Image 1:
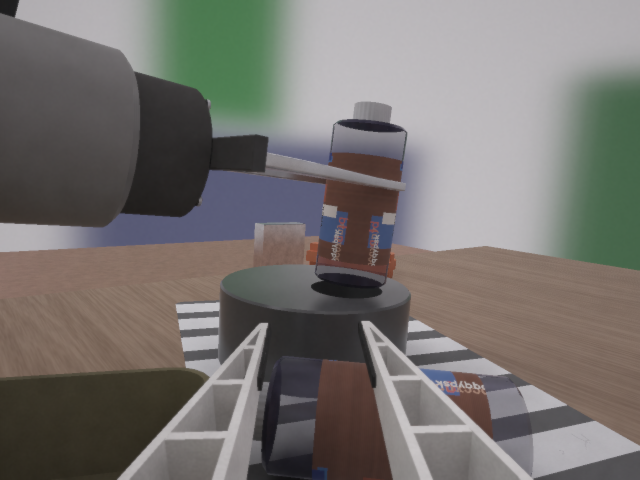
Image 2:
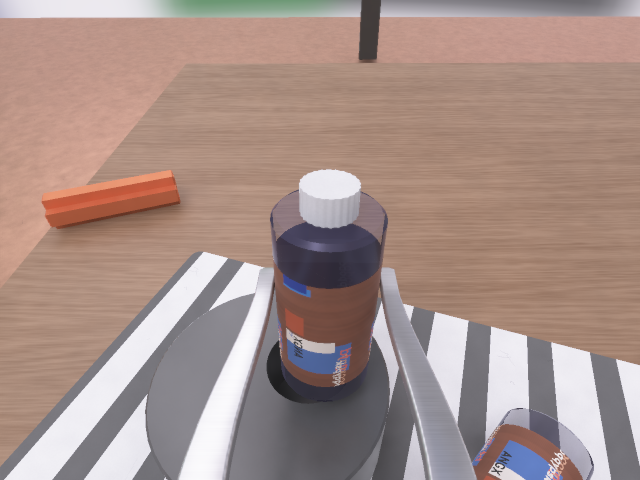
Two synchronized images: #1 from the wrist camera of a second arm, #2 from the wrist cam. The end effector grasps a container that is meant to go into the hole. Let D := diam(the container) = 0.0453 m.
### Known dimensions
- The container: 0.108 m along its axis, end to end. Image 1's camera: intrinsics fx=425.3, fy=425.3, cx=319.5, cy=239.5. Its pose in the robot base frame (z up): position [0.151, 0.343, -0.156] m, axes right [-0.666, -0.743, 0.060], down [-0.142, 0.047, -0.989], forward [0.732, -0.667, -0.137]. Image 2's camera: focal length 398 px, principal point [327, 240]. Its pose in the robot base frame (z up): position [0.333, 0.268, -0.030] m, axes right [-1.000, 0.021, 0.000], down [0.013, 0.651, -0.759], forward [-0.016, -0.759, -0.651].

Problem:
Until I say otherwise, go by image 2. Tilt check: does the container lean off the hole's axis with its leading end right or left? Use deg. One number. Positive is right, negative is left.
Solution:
-1

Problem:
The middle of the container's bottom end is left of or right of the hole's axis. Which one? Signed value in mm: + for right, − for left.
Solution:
8

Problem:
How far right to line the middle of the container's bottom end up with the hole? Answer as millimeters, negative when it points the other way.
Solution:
-8

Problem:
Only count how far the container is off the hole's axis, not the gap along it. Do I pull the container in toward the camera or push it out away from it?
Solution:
Push it out away from the camera, 6 mm.

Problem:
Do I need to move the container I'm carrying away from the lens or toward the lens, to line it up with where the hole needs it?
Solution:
I need to move it away from the lens.

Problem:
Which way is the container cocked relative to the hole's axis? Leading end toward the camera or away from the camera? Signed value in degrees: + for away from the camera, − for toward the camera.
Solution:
-4

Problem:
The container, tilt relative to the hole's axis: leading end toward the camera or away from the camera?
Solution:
toward
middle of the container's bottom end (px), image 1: [349, 280]
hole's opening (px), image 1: [346, 288]
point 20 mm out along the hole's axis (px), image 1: [348, 258]
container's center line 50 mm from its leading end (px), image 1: [360, 201]
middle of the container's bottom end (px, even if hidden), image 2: [324, 364]
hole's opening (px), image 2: [309, 362]
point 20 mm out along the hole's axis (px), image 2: [308, 341]
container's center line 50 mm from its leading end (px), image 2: [326, 296]
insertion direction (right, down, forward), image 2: [0.00, 0.76, 0.65]
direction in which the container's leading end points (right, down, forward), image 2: [-0.02, 0.80, 0.60]
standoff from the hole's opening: 8 mm
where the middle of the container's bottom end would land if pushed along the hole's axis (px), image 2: [324, 372]
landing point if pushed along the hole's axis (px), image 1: [348, 292]
